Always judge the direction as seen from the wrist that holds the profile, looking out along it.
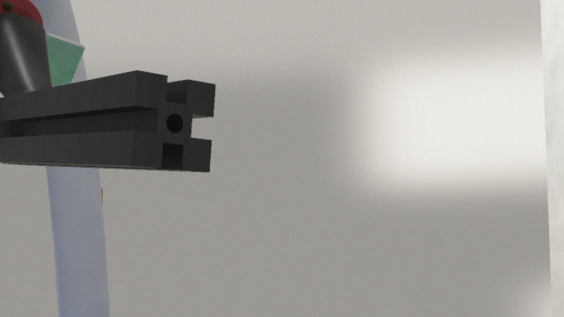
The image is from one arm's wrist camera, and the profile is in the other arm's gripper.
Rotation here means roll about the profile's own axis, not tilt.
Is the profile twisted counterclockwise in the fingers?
no

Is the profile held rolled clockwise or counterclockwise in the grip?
clockwise
